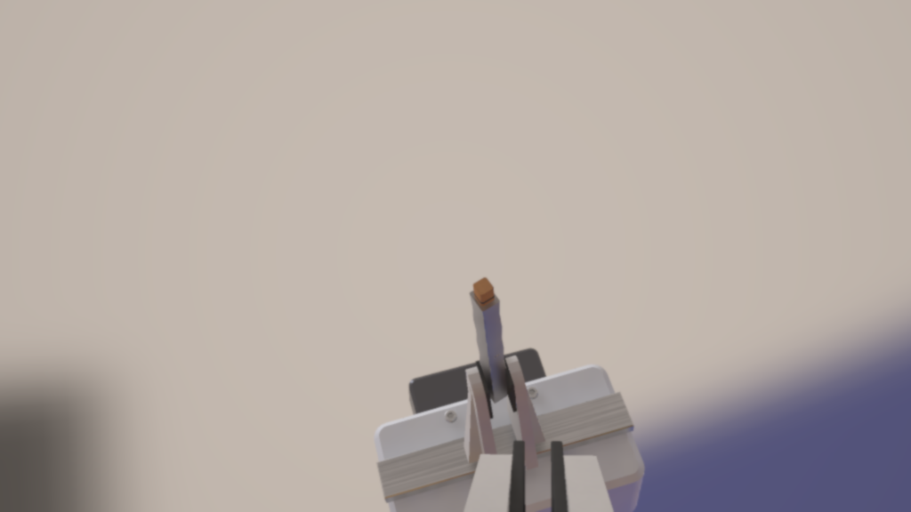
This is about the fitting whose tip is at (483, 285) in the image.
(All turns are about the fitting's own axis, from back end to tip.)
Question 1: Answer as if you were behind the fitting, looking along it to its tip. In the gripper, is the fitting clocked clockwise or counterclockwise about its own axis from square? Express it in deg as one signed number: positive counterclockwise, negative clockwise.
-16.6
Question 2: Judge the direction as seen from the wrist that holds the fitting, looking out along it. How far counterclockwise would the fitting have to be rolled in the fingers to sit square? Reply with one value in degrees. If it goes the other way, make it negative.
16.6
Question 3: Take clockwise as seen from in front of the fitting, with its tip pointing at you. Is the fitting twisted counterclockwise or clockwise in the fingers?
Counterclockwise
